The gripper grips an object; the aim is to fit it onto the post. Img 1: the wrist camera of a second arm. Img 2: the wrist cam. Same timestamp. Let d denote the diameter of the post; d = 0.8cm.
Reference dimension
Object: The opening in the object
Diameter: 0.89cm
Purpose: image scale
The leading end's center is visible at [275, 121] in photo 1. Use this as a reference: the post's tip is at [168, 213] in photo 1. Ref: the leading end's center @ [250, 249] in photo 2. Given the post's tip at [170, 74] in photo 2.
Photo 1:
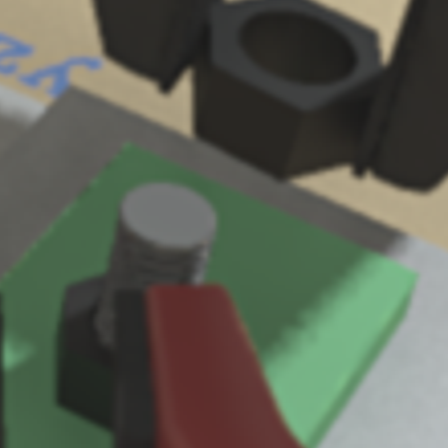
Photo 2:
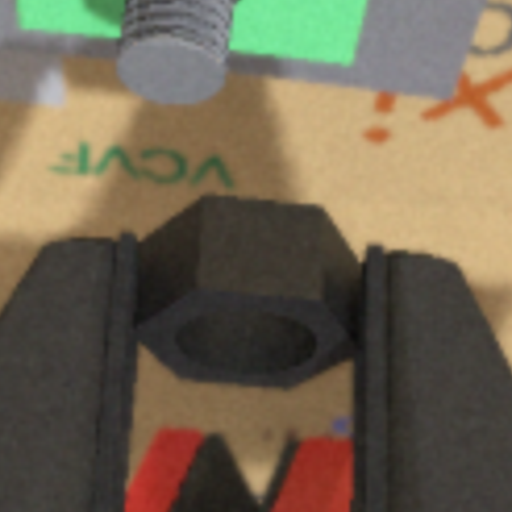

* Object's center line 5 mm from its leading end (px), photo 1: [292, 67]
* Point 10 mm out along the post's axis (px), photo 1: [190, 113]
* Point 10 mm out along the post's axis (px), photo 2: [153, 196]
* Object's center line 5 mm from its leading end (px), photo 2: [247, 317]
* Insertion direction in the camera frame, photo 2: [0.12, -0.90, 0.43]
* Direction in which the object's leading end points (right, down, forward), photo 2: [0.07, -0.89, 0.46]
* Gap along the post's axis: 12.9 mm
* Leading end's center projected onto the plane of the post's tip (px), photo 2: [265, 89]
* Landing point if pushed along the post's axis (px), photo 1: [242, 251]

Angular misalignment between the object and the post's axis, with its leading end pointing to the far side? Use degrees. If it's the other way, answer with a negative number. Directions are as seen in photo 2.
2

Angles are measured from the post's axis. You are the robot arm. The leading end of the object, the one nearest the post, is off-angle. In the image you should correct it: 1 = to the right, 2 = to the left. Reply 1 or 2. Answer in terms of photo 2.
1

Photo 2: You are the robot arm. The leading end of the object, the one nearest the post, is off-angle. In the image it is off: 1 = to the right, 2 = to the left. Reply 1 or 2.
2
